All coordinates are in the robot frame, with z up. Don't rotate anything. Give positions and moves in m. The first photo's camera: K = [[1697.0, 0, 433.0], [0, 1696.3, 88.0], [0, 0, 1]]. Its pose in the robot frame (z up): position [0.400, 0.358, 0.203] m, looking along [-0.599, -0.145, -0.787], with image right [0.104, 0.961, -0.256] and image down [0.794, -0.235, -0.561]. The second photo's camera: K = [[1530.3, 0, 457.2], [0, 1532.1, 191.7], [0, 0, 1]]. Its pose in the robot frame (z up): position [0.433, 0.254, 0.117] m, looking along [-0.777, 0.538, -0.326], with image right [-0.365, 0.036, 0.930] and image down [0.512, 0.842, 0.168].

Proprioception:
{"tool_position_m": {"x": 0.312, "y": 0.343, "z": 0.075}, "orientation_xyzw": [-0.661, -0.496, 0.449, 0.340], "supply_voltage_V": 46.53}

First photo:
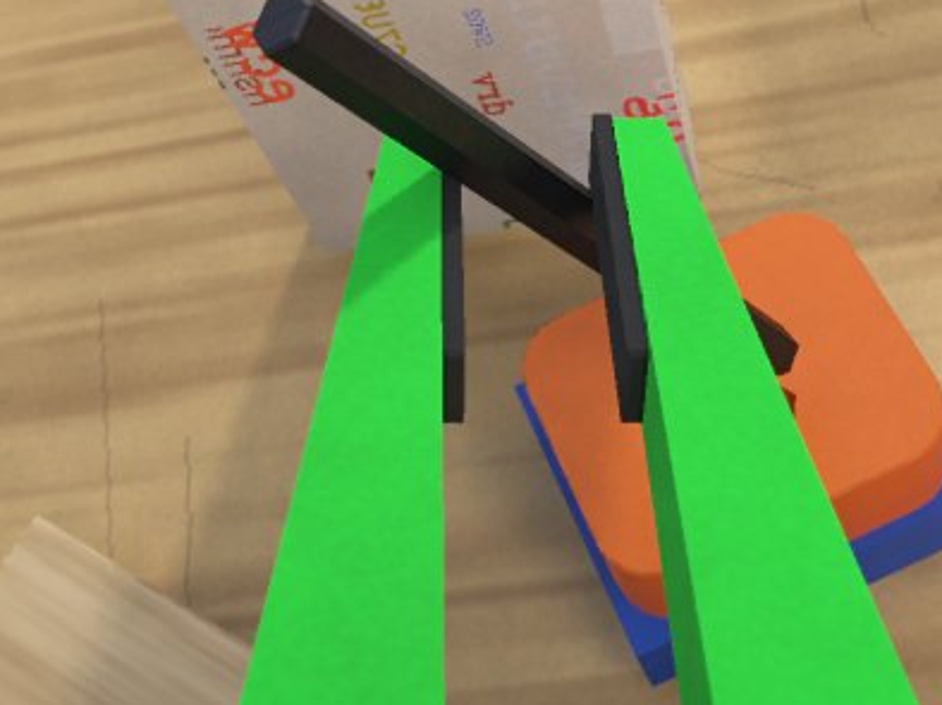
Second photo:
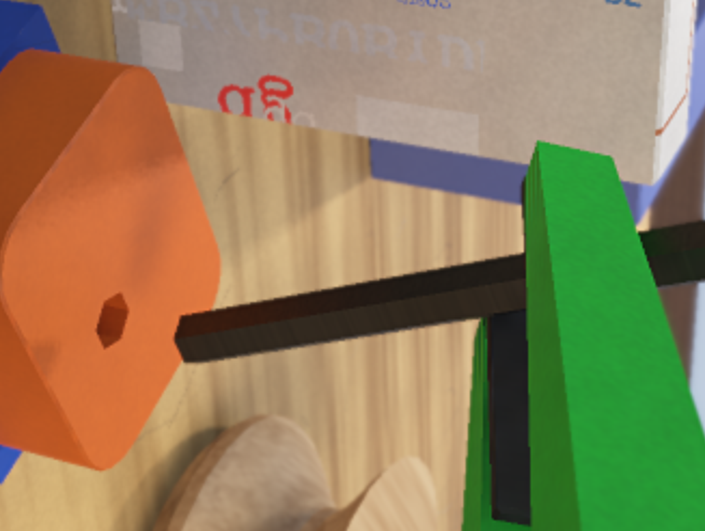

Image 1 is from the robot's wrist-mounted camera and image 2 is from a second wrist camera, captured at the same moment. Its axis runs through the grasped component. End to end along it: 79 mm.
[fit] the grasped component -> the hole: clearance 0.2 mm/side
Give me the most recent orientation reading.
[-0.661, -0.496, 0.449, 0.340]

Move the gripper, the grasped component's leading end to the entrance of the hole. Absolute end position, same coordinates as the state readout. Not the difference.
{"x": 0.314, "y": 0.341, "z": 0.066}

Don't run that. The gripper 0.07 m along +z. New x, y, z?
{"x": 0.312, "y": 0.343, "z": 0.145}
